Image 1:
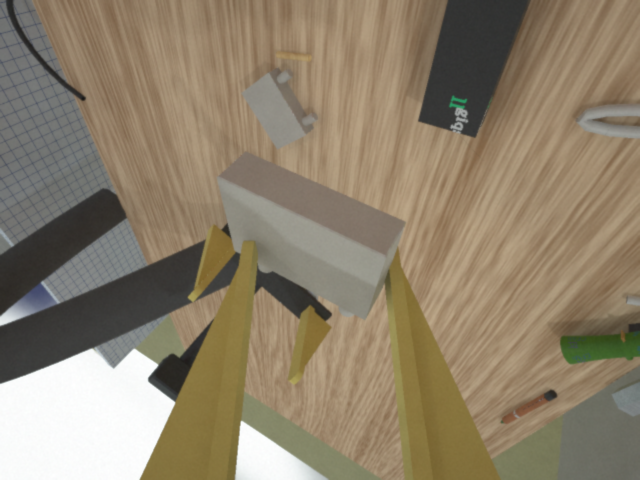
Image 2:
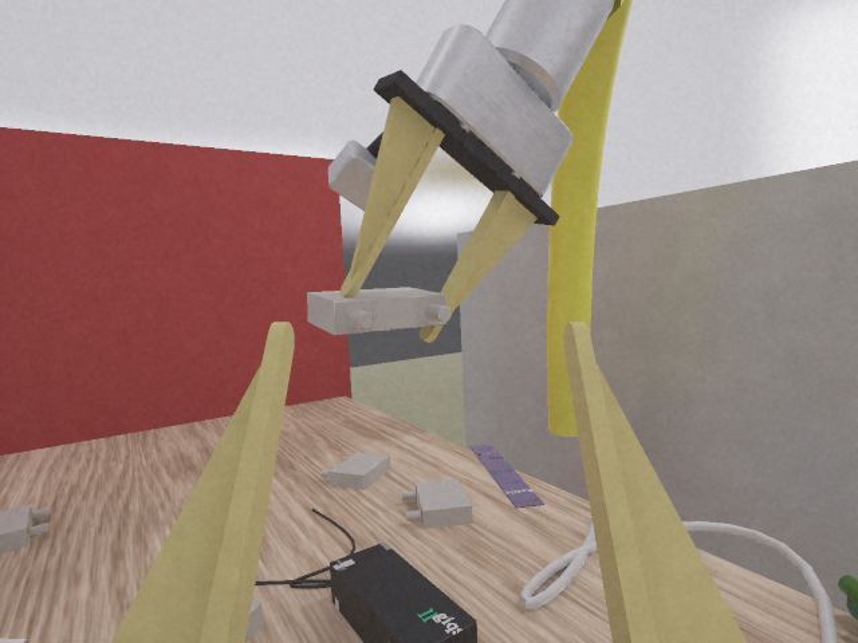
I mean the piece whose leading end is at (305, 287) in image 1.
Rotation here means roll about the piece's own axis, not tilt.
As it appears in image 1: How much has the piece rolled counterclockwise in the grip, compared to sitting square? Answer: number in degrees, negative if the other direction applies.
-29.9

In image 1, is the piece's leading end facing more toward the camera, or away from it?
away

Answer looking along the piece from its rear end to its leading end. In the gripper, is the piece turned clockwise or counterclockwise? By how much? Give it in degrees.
29.9° clockwise

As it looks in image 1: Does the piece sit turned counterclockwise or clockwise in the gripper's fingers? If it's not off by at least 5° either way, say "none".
clockwise

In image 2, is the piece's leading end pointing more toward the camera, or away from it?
toward

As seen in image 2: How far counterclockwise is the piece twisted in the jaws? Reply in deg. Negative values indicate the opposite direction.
29.9
